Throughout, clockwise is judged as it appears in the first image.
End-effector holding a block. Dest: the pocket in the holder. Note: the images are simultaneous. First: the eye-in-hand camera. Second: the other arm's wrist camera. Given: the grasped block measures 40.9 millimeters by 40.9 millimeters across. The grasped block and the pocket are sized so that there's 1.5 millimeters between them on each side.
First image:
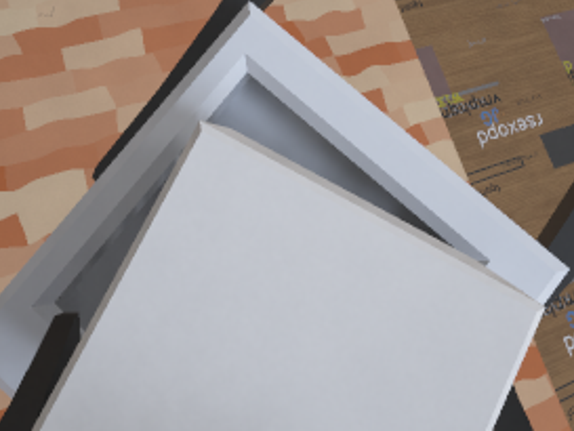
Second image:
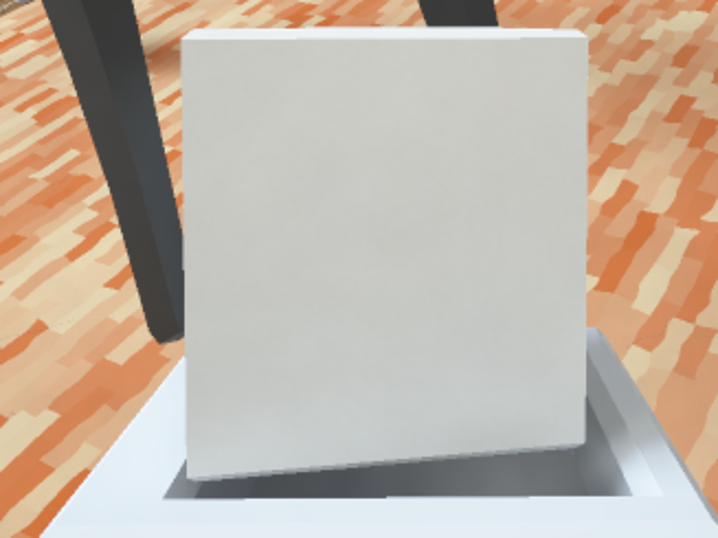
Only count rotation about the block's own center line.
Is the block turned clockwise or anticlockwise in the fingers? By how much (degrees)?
Clockwise, 28°
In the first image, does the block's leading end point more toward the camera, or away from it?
Away
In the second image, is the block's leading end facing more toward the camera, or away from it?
Away
